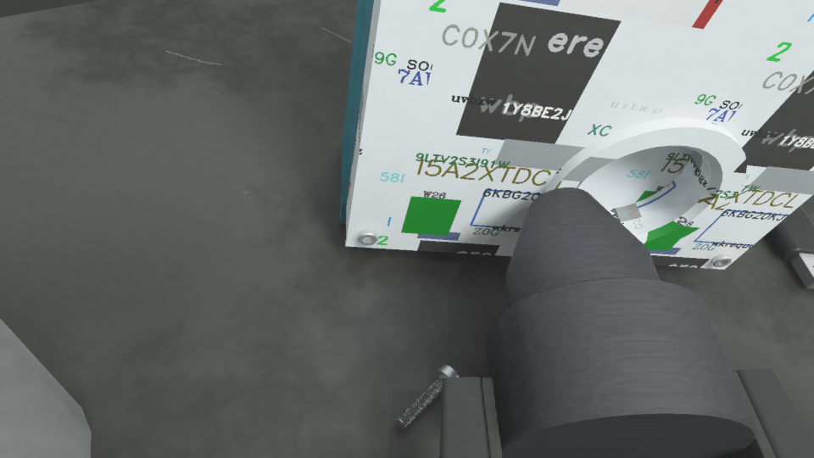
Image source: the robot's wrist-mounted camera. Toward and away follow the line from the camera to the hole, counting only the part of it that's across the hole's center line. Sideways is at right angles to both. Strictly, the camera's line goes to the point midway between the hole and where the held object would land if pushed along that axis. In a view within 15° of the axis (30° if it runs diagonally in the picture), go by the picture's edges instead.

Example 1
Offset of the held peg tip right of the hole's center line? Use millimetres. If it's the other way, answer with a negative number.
-18.0

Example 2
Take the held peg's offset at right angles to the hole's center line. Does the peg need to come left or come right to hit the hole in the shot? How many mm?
Right, 18.0 mm

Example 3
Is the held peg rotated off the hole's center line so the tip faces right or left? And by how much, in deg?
Right, 3°

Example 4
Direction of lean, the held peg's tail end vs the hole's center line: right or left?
Left

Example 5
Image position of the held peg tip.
(560, 209)

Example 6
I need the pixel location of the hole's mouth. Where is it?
(640, 202)

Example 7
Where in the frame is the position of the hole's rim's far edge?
(650, 236)

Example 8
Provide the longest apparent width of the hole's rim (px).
150 px

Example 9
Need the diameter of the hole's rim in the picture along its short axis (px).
80 px

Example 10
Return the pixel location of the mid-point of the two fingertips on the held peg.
(600, 384)

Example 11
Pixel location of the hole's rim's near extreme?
(628, 160)

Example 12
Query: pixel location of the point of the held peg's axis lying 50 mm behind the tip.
(609, 412)

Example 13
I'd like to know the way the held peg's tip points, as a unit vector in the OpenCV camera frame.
[0.00, -0.79, 0.62]

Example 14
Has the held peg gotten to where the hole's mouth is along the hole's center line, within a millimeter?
Yes

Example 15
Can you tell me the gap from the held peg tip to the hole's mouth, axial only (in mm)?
0.6 mm

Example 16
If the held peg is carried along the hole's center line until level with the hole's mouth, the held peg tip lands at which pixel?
(559, 207)
